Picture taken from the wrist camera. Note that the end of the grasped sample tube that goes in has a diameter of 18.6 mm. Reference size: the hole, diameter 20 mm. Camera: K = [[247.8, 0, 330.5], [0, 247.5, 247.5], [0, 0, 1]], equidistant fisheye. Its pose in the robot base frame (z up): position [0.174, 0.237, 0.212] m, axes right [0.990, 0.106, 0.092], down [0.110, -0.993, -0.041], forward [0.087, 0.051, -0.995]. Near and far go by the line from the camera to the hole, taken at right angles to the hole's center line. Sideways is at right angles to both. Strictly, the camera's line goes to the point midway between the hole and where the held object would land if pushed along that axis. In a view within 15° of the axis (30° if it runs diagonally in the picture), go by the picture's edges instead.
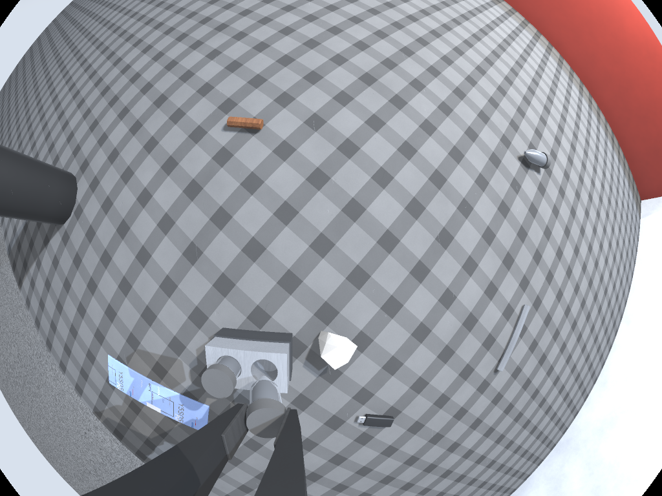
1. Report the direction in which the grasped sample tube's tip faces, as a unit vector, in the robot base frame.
[-0.20, 0.05, -0.98]
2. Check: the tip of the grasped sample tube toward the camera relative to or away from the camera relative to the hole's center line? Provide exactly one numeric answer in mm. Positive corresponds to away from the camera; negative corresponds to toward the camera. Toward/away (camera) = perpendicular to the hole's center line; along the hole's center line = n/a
-1.5
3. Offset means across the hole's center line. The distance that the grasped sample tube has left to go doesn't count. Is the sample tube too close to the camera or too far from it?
Too close
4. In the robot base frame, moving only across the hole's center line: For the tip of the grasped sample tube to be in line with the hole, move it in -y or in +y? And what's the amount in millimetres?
-y, 1.1 mm
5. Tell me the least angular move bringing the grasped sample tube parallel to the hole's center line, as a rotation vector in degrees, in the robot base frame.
[-3, -11, 0]
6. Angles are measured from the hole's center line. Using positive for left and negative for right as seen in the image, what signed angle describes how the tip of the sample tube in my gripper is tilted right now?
11.7°
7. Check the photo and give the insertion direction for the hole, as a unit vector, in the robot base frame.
[0.00, 0.00, -1.00]
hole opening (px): (264,371)
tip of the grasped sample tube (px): (263,378)
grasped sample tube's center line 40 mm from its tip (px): (267,415)
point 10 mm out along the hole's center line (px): (261,377)
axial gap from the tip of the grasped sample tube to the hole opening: 12.8 mm
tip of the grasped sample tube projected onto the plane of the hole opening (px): (266,370)
